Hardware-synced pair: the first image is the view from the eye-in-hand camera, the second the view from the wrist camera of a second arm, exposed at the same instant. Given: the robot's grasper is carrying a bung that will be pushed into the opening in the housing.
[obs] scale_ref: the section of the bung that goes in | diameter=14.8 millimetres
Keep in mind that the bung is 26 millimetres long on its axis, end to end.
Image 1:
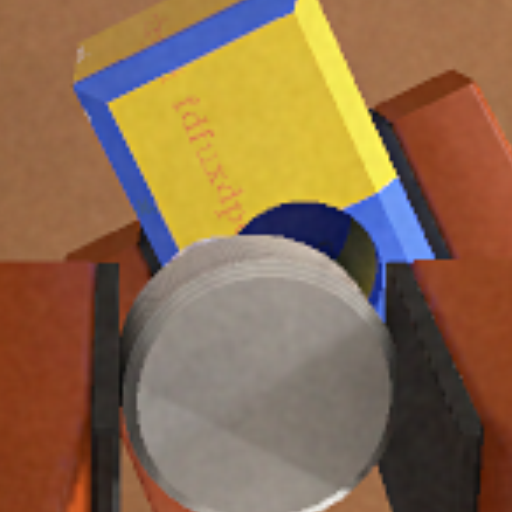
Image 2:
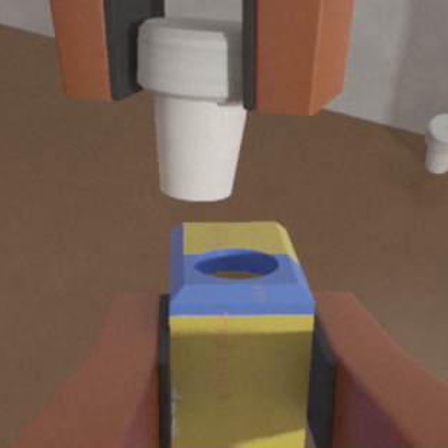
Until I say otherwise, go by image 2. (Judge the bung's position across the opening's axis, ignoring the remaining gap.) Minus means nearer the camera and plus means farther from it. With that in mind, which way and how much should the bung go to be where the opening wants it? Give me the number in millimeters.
-4 mm

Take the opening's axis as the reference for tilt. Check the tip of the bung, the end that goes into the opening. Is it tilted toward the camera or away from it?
Away from it

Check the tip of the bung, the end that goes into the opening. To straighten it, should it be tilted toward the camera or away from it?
Toward the camera

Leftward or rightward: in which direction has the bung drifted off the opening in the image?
Leftward

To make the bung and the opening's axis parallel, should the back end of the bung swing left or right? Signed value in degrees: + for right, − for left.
-3

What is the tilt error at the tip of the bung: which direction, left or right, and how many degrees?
Left, 3°
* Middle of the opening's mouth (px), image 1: (301, 280)
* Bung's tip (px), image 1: (221, 303)
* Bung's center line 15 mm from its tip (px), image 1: (244, 354)
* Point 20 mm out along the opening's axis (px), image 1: (324, 342)
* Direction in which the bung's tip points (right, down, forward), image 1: [-0.05, -0.31, 0.95]
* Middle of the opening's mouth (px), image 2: (235, 263)
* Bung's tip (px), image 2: (195, 189)
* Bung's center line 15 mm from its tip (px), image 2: (201, 99)
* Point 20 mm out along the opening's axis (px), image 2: (238, 146)
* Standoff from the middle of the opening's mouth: 12 mm
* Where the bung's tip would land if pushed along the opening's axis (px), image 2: (195, 254)
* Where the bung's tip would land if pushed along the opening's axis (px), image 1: (215, 270)
